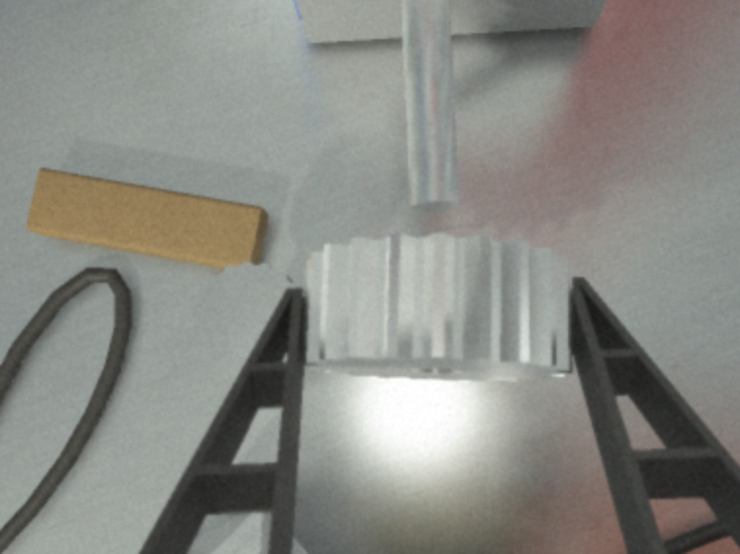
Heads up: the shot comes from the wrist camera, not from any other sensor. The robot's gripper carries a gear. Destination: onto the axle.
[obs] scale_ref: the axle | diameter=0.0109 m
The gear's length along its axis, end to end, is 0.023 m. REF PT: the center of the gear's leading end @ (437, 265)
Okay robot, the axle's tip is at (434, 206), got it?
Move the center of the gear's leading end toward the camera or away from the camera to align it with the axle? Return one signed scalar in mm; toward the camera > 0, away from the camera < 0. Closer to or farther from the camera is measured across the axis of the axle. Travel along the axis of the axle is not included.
0
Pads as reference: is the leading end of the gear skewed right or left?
Right
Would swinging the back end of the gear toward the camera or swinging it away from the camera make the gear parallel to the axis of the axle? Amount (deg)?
4 degrees away
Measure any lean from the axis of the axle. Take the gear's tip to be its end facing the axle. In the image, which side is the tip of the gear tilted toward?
Right
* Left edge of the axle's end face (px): (410, 208)
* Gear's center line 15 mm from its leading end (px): (436, 333)
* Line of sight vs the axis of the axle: 77 degrees
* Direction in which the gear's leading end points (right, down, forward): [0.03, -0.99, 0.16]
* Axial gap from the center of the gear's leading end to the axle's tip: 13 mm
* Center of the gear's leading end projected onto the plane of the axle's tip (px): (434, 206)
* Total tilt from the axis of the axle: 5 degrees
